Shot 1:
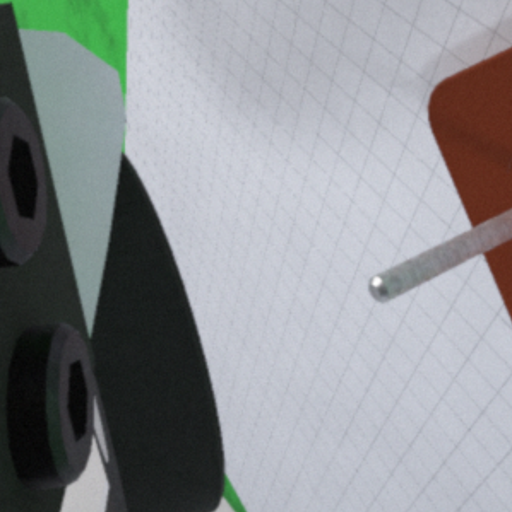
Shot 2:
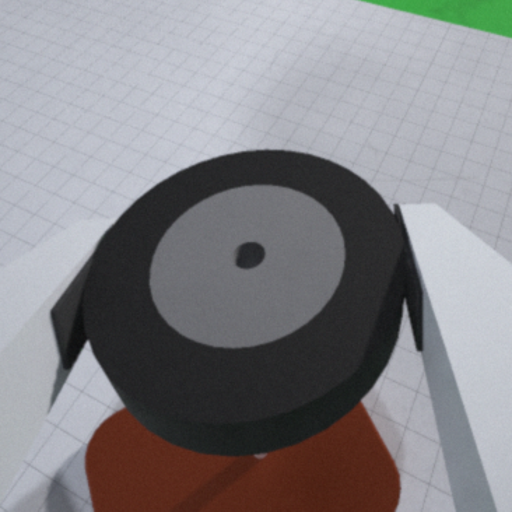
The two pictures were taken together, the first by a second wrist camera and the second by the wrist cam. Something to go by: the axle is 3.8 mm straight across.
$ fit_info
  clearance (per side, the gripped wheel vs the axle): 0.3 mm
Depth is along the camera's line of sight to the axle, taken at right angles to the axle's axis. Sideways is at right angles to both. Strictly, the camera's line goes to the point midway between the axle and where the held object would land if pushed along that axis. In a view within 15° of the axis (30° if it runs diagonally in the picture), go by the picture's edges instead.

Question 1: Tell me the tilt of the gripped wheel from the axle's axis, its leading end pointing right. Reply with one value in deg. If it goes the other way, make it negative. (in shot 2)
-3
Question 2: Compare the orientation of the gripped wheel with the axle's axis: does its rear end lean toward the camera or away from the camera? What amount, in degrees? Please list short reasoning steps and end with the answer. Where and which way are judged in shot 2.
If it were straight, the gripped wheel would be seen about 26° from end-on
It's seen about 34° from end-on
Its rear end leans 34 - 26 = 8° away from the camera, so its leading end points toward the camera
So: away, 8°
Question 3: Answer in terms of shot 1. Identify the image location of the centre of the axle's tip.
[374, 292]
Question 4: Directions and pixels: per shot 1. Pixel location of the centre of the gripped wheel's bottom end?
[154, 313]
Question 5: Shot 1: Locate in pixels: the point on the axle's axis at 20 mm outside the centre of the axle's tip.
[252, 352]
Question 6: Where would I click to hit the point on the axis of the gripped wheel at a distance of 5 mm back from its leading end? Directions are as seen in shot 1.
[113, 328]
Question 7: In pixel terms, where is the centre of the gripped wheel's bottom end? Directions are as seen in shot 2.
[257, 295]
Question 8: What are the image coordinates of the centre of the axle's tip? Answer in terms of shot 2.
[231, 391]
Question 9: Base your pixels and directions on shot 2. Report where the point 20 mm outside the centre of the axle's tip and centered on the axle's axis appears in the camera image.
[210, 350]
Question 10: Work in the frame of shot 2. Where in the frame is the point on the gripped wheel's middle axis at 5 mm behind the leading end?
[253, 275]
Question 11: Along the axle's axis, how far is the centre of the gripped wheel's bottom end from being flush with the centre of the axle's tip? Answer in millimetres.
30.1 mm
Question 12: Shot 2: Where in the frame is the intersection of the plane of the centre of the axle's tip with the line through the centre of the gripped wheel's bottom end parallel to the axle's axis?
[277, 366]
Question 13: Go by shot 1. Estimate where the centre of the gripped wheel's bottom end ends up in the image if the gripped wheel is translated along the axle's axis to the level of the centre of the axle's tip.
[351, 229]
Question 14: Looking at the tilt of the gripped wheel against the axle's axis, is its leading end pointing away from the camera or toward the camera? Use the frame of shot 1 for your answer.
toward
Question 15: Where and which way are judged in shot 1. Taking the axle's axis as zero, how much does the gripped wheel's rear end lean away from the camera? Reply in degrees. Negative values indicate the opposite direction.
7
